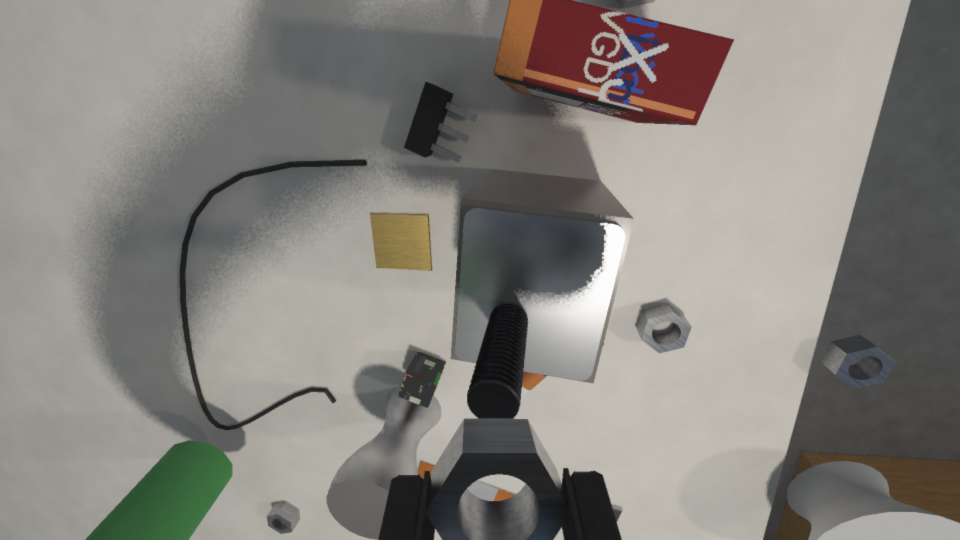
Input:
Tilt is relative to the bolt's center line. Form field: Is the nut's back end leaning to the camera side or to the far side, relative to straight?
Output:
The back end leans 16° to the camera side.
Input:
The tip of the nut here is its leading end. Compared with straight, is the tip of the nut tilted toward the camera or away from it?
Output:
The tip is tilted 16° away from the camera.
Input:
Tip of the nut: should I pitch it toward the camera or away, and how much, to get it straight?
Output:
Toward, 16°
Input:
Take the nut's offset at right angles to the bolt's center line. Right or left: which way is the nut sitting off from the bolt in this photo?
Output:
right
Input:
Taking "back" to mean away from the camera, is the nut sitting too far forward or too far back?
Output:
too far back
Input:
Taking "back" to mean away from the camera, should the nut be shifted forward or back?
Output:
forward
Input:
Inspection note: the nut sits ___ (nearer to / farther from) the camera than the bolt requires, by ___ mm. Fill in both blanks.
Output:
Farther from, 1.1 mm
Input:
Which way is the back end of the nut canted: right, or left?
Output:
It's canted right.
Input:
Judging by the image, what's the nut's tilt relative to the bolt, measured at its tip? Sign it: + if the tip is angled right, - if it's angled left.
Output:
-8°
